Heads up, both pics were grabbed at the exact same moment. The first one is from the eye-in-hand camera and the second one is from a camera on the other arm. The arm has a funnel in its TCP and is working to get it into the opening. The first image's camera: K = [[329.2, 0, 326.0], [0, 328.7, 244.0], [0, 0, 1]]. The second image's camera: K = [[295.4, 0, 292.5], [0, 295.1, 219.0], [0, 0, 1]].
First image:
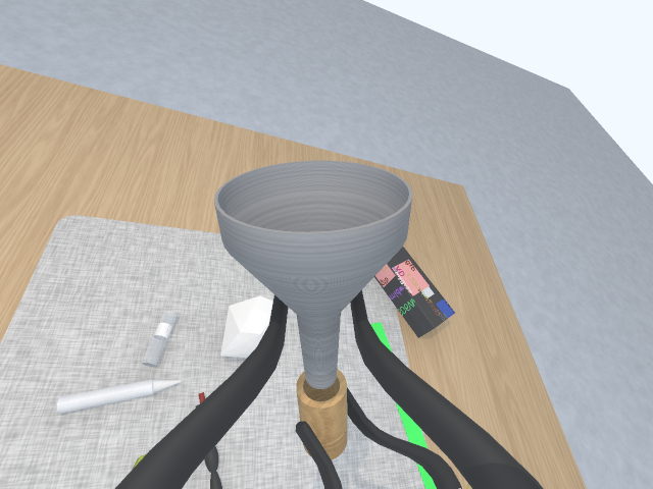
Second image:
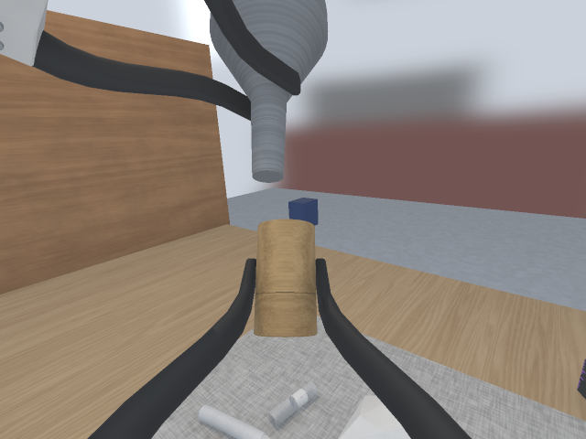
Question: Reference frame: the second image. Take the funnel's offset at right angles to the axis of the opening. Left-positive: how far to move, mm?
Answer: -6.9 mm

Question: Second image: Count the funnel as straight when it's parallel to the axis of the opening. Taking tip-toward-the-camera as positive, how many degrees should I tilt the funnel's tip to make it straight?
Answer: 2 degrees

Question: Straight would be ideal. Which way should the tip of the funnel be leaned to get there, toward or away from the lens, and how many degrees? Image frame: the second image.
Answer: Toward the lens, 2°

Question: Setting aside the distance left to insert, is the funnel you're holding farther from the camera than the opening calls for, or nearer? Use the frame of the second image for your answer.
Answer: Nearer
